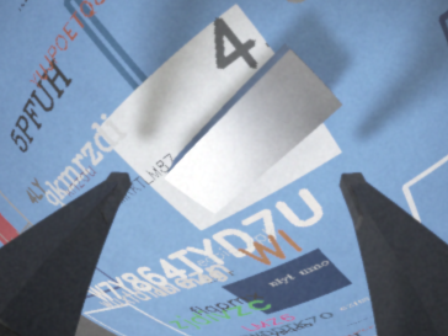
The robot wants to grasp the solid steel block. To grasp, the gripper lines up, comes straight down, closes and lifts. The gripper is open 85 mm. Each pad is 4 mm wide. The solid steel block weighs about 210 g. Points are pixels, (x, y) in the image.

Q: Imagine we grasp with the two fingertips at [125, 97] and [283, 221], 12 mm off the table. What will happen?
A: It's held firmly, and lifts cleanly.
